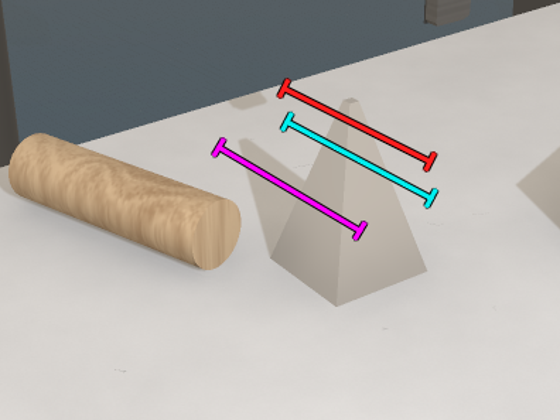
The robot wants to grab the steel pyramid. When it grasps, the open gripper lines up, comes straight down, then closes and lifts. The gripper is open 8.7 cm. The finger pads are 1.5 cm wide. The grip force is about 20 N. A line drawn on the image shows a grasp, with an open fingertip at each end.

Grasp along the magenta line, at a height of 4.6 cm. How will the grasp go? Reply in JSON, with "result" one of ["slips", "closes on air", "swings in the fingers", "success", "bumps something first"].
{"result": "closes on air"}
